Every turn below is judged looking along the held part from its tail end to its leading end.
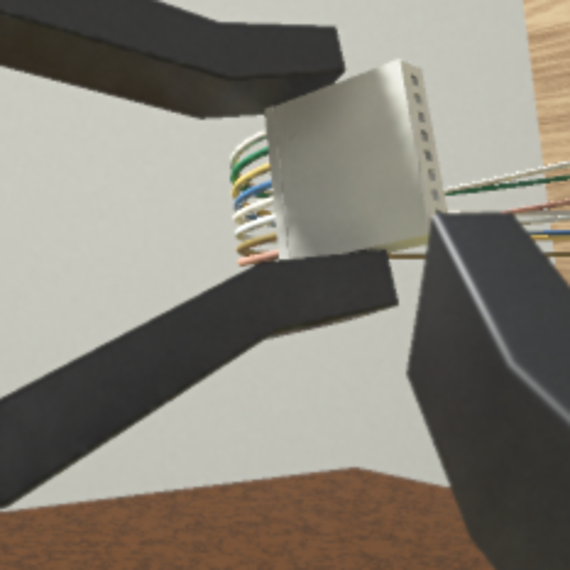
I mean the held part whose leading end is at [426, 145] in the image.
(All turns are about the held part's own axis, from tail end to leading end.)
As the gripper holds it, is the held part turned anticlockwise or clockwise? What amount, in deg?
6.6° anticlockwise

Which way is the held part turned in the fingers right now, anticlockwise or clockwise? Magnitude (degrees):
6.6° anticlockwise
